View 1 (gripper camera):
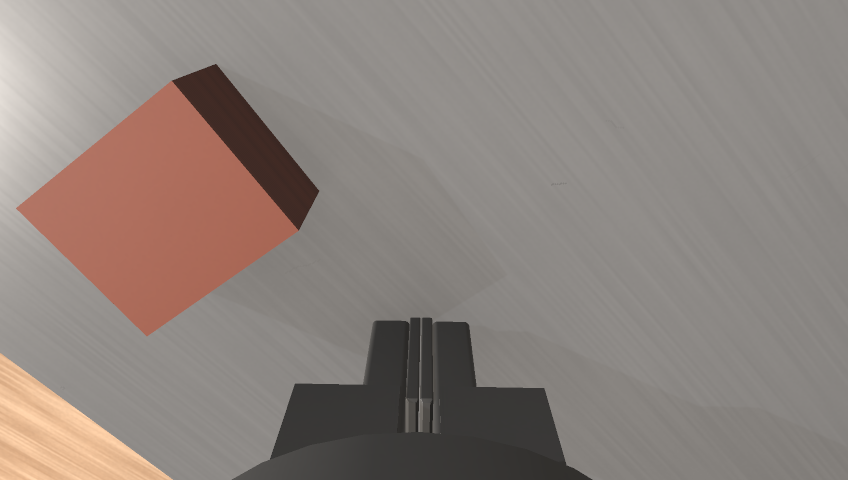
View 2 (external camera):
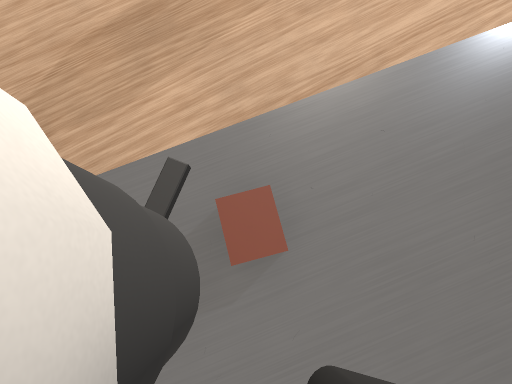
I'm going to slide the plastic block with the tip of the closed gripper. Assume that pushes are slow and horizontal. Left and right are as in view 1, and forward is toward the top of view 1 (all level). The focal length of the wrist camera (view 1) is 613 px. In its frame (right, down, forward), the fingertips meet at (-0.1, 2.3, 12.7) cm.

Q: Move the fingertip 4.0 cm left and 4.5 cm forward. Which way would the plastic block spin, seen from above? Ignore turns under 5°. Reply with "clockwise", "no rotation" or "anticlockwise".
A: anticlockwise

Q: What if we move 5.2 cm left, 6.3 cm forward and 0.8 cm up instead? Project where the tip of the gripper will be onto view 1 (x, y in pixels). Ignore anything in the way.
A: (88, 31)

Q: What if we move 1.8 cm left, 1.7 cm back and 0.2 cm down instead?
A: (339, 408)

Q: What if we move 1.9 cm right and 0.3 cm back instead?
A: (510, 361)
